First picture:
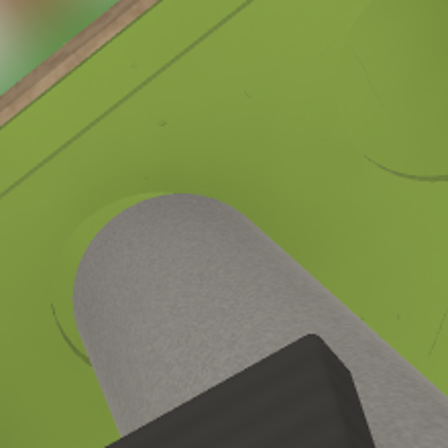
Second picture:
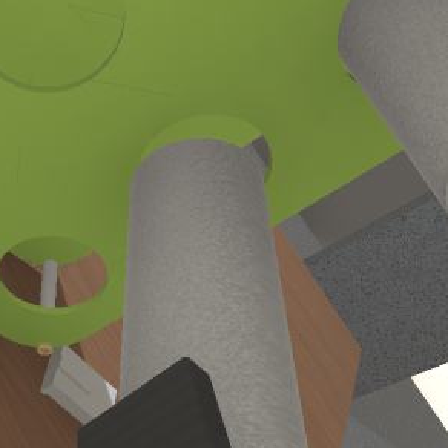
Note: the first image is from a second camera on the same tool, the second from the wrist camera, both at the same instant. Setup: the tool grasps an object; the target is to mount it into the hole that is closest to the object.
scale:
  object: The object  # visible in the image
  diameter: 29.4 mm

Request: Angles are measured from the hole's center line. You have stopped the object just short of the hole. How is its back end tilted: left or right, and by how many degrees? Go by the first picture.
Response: Right, 7°

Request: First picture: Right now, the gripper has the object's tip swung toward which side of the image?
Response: Left

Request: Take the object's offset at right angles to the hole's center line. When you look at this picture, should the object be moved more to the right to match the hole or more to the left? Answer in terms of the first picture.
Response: left

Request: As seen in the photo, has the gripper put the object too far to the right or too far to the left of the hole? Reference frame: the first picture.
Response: It has put it too far to the right.

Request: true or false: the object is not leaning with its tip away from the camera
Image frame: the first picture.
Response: false

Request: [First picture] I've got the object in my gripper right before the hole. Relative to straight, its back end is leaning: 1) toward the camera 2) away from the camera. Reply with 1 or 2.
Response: 1
